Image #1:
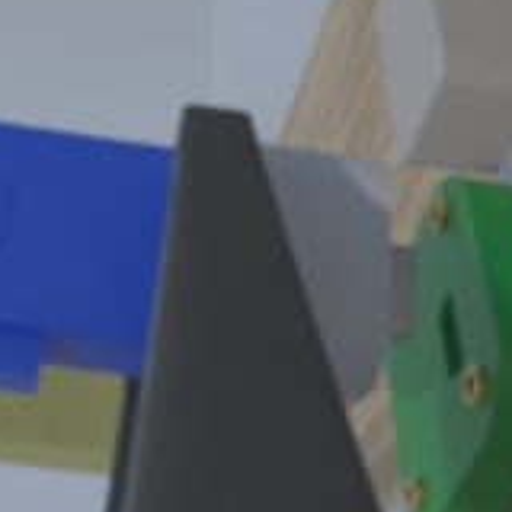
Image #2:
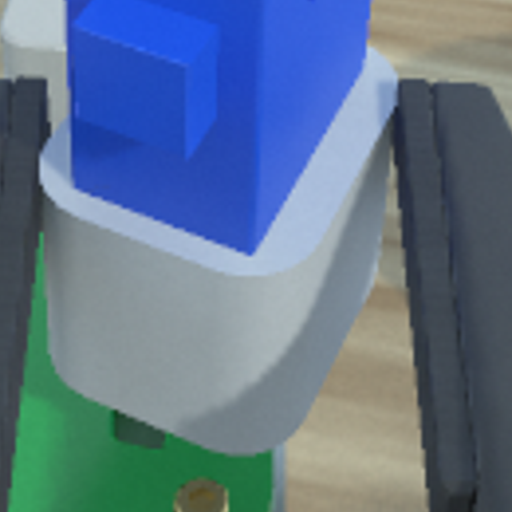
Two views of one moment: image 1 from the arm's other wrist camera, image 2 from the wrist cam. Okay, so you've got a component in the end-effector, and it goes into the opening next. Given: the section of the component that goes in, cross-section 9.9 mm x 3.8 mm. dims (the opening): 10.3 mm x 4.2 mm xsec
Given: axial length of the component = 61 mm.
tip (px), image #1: (410, 296)
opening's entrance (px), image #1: (450, 338)
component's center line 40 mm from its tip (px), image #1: (13, 244)
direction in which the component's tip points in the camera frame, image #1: [0.98, 0.15, 0.12]
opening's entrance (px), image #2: (140, 391)
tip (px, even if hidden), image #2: (216, 347)
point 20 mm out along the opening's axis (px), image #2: (133, 225)
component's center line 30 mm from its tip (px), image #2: (226, 68)
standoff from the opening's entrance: 0.64 cm
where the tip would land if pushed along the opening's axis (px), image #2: (216, 396)
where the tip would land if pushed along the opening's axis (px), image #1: (469, 302)

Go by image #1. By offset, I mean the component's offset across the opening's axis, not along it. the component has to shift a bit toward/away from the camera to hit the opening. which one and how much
away, 4.7 mm

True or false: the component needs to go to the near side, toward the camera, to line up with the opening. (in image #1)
False

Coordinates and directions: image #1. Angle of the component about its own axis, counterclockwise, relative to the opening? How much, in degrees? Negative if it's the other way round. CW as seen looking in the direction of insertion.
-25

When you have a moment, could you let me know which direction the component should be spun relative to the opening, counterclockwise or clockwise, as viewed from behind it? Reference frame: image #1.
Counterclockwise

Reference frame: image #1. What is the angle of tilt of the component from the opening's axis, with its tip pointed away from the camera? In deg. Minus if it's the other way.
1

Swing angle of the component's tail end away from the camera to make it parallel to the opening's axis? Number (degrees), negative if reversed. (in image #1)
1

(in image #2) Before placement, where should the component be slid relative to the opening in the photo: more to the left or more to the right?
It should be slid more to the left.

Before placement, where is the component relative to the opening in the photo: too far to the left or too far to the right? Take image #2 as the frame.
It's too far to the right.
